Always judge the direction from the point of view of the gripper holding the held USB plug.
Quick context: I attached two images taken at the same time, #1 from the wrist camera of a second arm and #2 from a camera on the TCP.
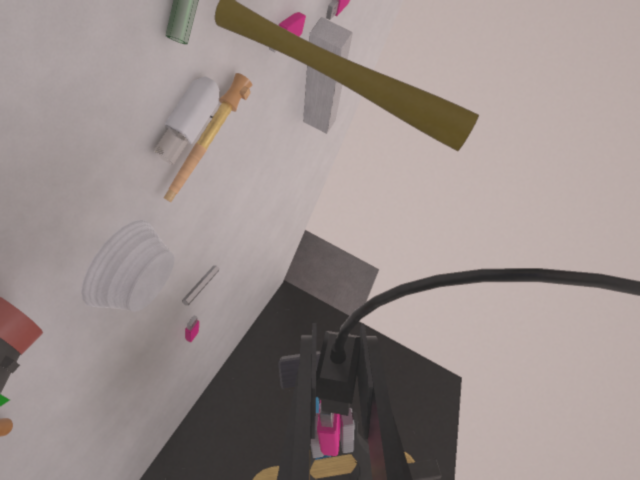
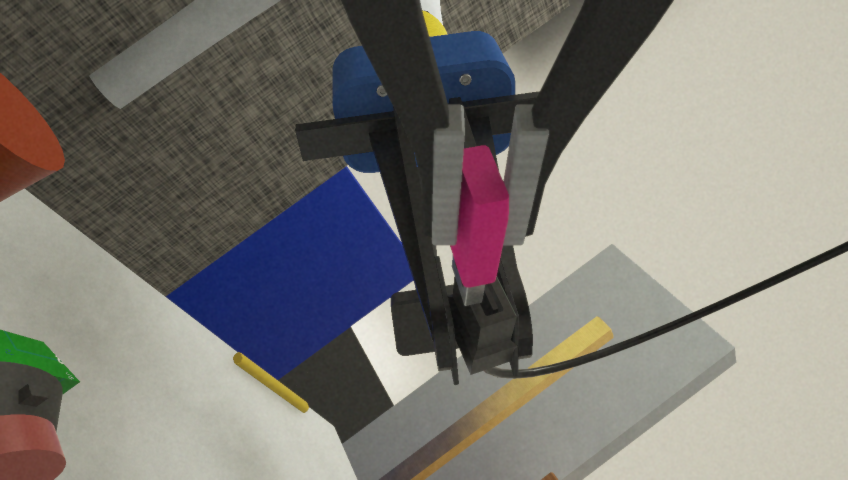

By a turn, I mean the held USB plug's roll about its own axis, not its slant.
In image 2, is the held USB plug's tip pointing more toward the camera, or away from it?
away
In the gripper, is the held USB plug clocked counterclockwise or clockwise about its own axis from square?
counterclockwise
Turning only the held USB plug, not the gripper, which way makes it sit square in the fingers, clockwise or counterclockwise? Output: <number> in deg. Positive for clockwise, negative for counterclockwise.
14
